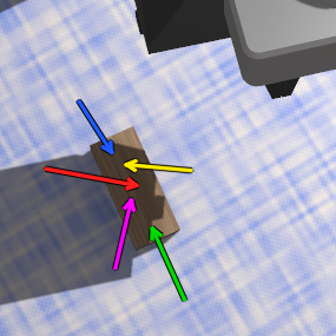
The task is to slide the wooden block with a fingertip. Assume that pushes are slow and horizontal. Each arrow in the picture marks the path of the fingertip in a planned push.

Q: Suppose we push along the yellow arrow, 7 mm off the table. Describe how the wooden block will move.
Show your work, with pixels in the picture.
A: The push goes from (191, 170) to (126, 164).
In the picture, it goes mostly left.
The center of mass is at (134, 188).
The push's line passes above the center of mass.
Pushing left, above the center of mass, turns it counterclockwise.
Answer: It slides, and turns counterclockwise by about 30° (seen from above).
